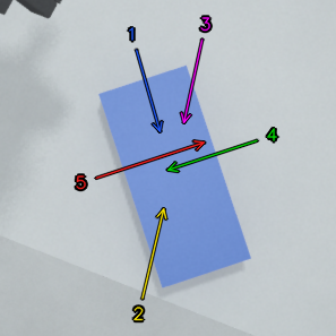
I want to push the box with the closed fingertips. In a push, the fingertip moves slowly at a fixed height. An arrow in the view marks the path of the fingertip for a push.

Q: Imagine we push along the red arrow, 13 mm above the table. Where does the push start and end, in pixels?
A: From [96, 178] to [203, 142]

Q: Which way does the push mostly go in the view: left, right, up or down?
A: right

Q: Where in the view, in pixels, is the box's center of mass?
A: [173, 175]

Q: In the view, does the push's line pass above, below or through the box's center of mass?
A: Above it

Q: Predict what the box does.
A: It slides, and turns clockwise by about 45° (seen from above).
